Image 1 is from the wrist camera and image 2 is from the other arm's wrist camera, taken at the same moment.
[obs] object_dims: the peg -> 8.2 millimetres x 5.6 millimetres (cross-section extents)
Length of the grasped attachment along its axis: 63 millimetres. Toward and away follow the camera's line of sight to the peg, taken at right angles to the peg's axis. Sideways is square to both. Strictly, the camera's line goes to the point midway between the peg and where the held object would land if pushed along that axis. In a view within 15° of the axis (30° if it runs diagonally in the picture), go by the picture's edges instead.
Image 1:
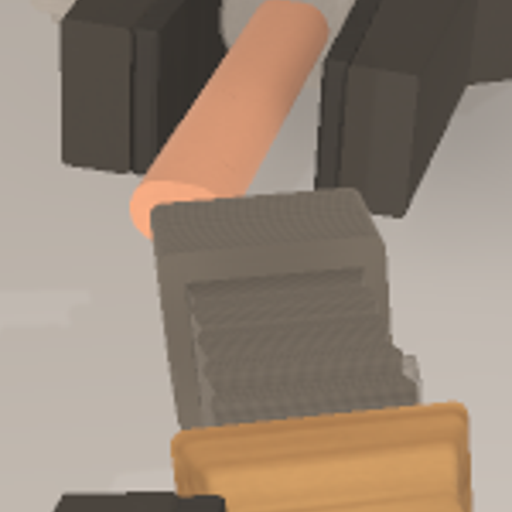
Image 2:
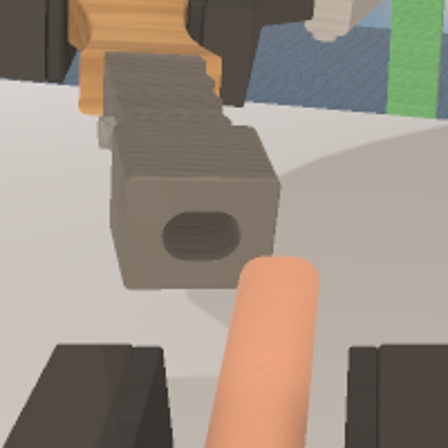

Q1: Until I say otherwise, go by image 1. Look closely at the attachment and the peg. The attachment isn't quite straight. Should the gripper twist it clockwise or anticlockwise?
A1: clockwise
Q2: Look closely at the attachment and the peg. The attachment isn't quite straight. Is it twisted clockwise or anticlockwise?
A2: anticlockwise
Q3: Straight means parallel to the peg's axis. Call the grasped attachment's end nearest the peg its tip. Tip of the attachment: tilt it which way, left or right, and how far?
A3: 12° to the right
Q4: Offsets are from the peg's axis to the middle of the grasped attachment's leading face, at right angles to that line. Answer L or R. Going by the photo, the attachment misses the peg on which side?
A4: R
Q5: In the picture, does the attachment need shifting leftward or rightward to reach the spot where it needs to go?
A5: It needs shifting leftward.
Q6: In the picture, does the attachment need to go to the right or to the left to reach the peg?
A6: It needs to go to the left.
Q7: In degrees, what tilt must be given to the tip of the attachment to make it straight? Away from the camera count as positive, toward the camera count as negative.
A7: -13°
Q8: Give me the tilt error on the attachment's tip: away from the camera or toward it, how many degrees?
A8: Away from the camera, 13°
